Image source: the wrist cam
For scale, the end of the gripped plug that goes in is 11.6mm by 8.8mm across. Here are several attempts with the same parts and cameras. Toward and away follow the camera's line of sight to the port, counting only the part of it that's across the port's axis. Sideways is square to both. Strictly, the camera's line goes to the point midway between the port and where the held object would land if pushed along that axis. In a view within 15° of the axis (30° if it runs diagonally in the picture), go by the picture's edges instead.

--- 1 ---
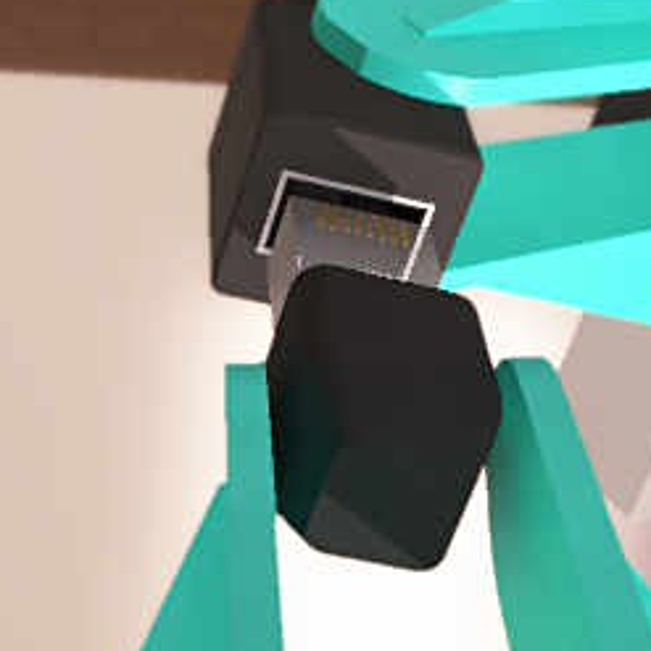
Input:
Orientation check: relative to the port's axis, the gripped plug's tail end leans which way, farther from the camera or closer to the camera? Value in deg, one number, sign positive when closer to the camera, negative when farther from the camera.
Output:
0
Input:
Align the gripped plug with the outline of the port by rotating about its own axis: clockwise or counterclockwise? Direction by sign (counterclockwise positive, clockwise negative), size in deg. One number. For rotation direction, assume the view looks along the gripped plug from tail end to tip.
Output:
0
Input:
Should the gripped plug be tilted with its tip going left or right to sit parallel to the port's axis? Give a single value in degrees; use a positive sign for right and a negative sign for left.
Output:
0
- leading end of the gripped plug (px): [347, 244]
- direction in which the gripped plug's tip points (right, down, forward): [-0.04, -0.47, 0.88]

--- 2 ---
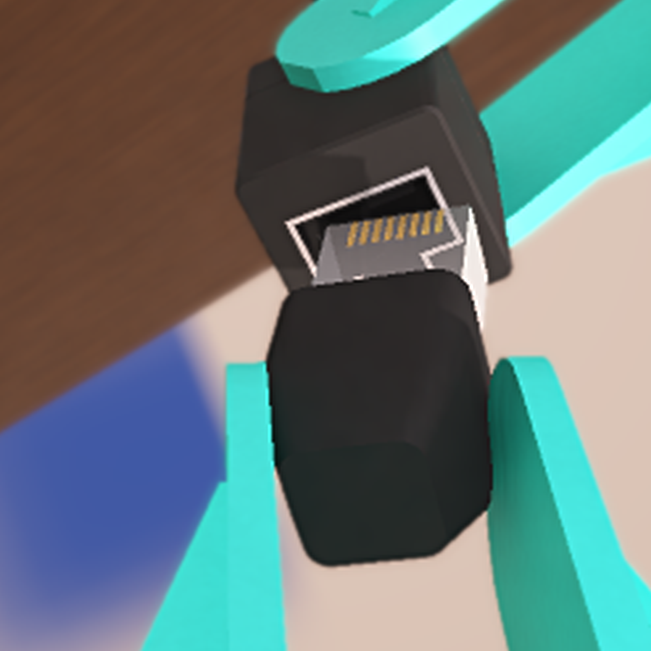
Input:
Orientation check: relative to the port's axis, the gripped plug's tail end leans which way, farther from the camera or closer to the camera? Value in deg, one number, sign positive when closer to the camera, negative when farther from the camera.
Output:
1
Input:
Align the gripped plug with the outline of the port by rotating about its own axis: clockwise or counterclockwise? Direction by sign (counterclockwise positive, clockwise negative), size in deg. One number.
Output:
10
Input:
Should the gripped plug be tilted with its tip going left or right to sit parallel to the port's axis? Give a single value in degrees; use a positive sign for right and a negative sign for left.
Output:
-7
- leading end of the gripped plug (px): [407, 249]
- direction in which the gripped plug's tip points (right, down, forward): [0.17, -0.45, 0.88]

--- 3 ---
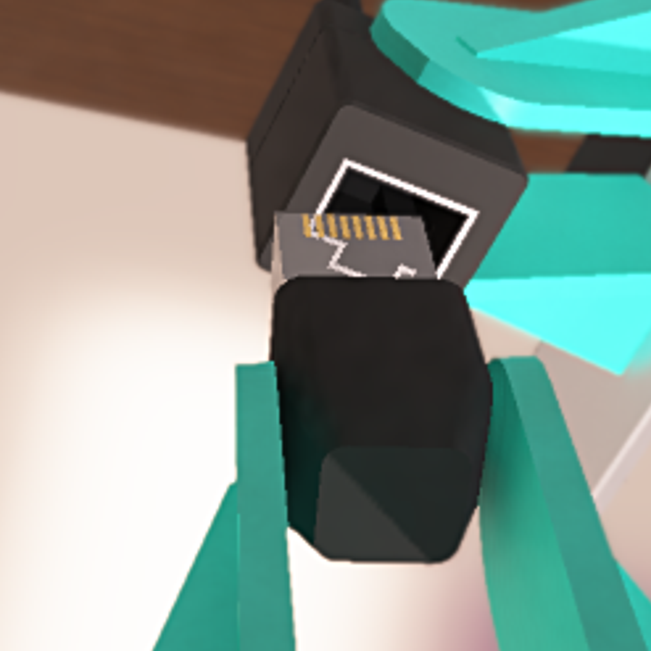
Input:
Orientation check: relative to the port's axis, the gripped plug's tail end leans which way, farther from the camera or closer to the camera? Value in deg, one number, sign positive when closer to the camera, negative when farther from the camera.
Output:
0
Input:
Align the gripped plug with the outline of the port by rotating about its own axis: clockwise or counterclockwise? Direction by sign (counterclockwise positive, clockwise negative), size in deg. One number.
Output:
-22
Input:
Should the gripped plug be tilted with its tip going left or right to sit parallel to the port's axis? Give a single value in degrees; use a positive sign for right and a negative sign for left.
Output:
0
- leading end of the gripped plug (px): [344, 249]
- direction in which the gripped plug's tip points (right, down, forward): [-0.04, -0.45, 0.89]

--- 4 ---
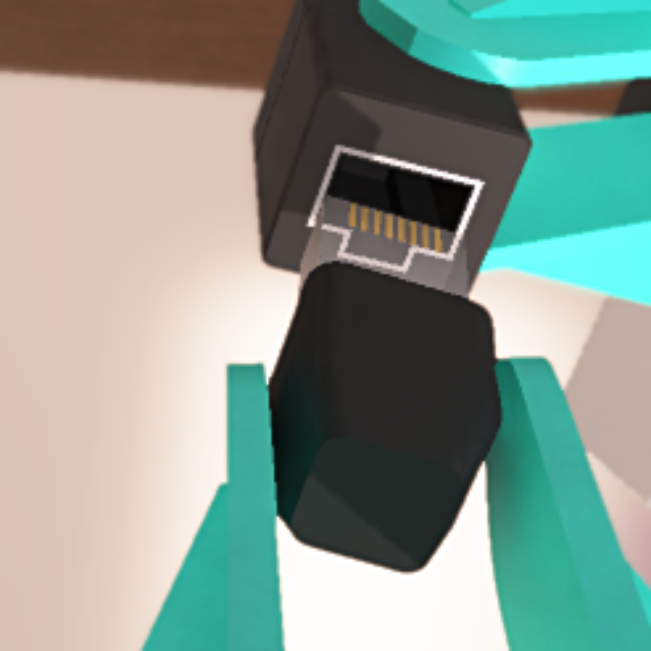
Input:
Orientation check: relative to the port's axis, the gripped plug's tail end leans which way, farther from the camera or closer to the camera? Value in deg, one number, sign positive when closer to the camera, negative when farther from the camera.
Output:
2
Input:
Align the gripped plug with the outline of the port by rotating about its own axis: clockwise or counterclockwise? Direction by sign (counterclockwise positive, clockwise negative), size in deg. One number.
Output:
0
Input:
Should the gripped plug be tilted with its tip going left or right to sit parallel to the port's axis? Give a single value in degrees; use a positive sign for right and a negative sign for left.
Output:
-6
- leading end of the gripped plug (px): [382, 248]
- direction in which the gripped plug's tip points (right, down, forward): [0.08, -0.45, 0.89]

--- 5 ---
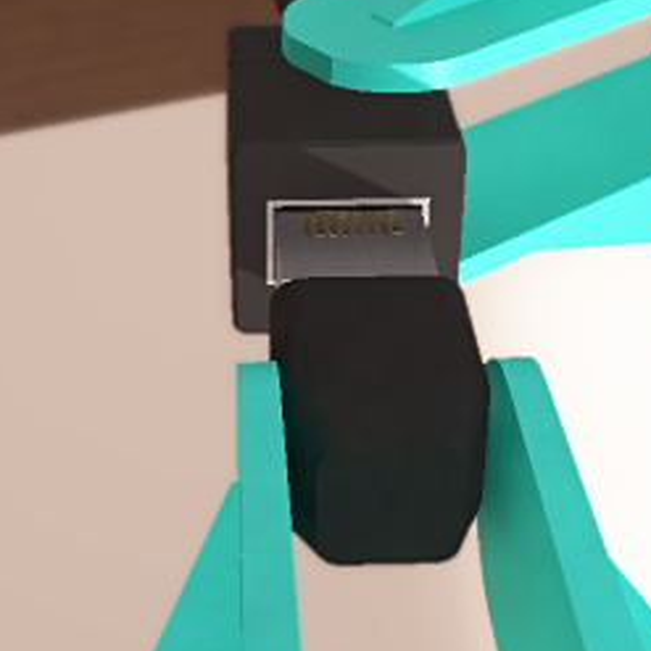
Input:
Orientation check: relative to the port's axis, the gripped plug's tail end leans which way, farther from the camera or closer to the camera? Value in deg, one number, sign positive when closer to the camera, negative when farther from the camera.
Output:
0
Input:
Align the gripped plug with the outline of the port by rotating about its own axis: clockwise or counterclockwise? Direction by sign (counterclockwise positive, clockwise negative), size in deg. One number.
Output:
0
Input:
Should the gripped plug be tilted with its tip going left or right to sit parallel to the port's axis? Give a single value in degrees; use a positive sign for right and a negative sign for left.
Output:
0
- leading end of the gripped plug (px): [347, 245]
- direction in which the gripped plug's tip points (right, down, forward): [-0.04, -0.46, 0.89]

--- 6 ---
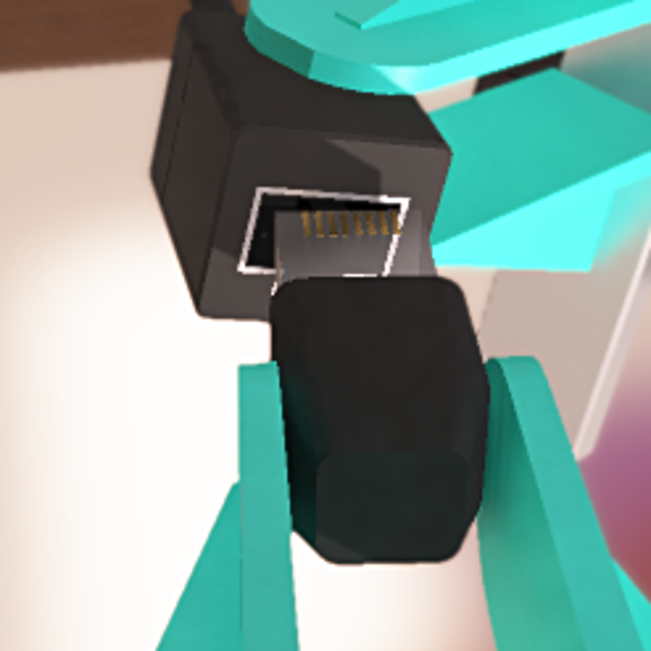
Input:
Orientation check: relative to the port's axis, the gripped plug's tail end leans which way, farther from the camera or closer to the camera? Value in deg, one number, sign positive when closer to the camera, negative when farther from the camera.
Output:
5
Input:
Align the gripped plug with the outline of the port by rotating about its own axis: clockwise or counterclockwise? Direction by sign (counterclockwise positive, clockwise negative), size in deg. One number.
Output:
-12
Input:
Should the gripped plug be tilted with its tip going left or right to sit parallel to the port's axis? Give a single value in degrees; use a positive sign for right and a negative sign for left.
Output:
-9
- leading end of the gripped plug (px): [347, 245]
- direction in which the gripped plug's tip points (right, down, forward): [-0.04, -0.46, 0.89]

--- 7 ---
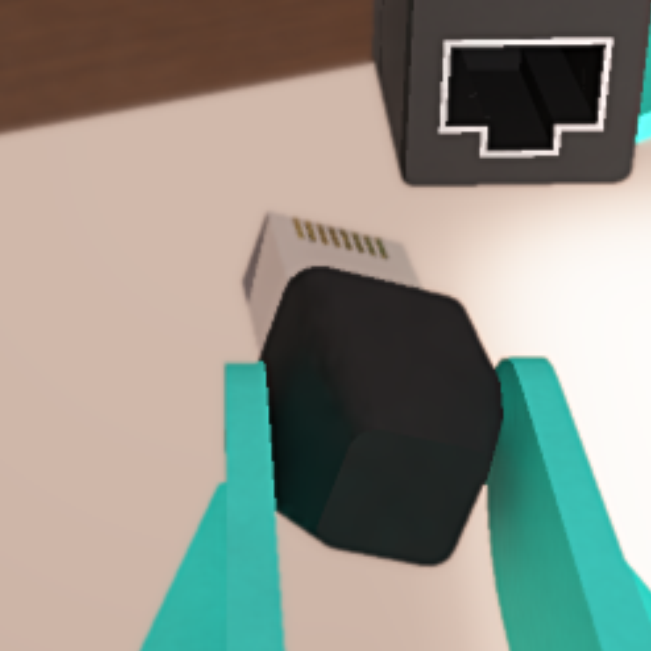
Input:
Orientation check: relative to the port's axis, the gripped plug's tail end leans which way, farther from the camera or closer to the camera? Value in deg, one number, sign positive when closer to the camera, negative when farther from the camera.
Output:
2
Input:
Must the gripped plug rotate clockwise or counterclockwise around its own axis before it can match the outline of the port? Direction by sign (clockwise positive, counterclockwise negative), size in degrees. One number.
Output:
-18
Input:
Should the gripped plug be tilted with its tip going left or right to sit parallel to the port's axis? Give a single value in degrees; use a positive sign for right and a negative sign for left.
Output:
6
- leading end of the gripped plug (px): [321, 260]
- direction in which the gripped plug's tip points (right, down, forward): [-0.12, -0.40, 0.91]

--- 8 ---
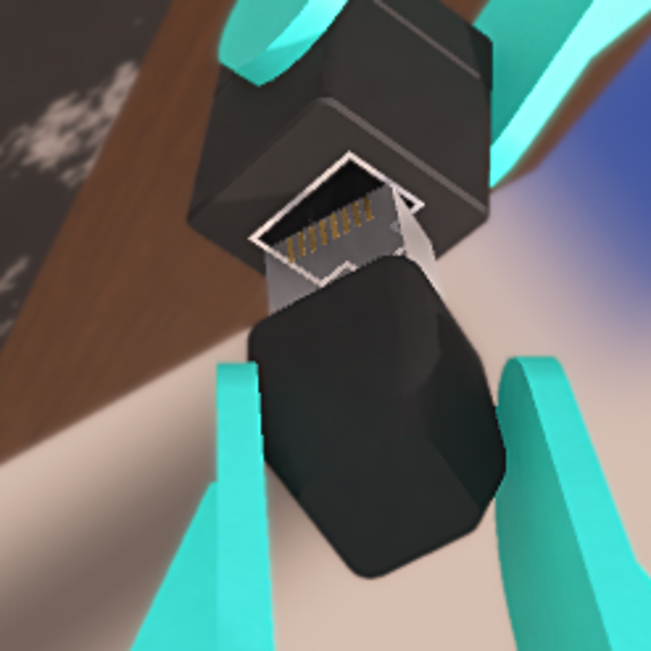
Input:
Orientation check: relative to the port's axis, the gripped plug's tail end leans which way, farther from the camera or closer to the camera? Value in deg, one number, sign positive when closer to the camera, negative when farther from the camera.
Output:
13
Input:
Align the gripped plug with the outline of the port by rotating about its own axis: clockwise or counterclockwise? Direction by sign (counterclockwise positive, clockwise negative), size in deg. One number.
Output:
20
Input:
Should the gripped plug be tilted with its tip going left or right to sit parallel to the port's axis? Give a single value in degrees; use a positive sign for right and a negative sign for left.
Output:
8
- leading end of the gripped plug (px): [347, 245]
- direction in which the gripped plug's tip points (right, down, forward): [-0.04, -0.46, 0.89]
